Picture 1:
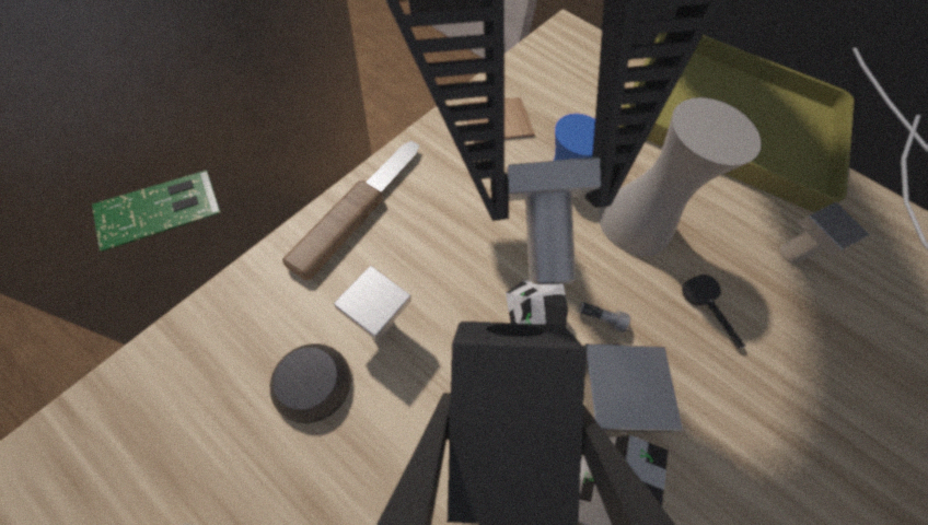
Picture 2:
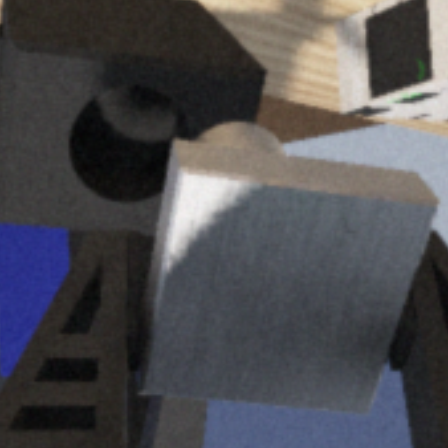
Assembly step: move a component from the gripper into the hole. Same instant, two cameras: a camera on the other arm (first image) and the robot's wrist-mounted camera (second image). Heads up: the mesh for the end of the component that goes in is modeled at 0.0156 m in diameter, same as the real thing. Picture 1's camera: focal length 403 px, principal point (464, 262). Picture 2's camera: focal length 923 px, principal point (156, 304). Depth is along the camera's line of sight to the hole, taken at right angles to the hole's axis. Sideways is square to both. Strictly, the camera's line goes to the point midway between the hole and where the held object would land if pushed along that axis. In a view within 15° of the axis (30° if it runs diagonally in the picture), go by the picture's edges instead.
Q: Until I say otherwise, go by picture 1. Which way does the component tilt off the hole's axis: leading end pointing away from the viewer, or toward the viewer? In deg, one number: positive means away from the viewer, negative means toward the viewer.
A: 2

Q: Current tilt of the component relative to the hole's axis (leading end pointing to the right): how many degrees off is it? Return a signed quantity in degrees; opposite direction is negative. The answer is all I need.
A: 5

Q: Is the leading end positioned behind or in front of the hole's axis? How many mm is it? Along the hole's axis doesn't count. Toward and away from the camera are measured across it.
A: Behind, 5 mm

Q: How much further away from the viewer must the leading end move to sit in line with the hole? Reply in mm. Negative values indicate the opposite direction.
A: -5

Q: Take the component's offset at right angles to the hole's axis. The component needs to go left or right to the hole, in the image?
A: Left

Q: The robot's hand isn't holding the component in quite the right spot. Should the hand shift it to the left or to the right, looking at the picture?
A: It should shift it to the left.
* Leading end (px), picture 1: (552, 282)
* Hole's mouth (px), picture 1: (514, 330)
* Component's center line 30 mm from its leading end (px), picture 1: (547, 193)
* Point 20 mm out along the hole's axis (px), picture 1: (516, 271)
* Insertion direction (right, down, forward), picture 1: [-0.03, 1.00, 0.05]
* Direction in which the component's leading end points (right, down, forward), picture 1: [0.07, 1.00, 0.06]
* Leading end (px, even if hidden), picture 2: (233, 171)
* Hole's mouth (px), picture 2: (130, 145)
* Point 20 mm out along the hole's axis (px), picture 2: (149, 194)
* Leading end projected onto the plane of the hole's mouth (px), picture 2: (209, 134)
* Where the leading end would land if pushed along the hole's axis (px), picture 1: (550, 329)
